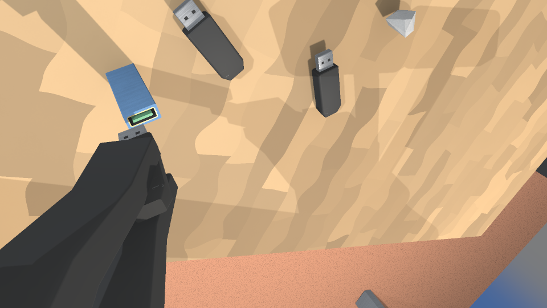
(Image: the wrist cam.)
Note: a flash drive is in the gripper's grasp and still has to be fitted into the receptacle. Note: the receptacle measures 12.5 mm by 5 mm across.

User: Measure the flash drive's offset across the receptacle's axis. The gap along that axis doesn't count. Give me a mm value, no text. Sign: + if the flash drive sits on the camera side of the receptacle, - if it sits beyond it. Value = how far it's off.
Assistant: -2.5
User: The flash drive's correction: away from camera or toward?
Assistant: Toward the camera.
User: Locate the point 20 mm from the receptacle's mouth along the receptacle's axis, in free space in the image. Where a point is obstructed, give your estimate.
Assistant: (153, 139)
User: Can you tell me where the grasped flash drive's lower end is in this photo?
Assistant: (132, 132)
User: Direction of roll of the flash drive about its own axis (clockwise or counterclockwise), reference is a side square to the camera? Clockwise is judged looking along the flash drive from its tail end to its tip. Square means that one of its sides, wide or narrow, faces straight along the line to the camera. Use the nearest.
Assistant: counterclockwise
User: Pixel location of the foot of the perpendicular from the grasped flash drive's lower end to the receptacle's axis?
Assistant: (145, 122)
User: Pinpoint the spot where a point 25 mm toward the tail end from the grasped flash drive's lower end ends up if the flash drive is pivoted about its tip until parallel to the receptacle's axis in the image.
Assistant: (145, 163)
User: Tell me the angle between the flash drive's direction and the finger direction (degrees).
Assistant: 24
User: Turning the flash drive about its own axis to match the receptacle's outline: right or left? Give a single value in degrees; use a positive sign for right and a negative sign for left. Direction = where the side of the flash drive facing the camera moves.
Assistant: 2
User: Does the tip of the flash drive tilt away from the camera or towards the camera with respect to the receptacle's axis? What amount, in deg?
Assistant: 1° away
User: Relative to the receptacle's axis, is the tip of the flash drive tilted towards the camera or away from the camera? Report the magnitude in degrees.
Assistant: 1° away
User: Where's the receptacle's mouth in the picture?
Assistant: (142, 117)
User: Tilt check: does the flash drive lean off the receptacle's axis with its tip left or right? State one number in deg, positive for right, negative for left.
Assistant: 6
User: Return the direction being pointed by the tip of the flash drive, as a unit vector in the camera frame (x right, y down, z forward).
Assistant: [-0.38, -0.58, 0.72]
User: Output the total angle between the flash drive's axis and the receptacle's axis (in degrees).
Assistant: 6
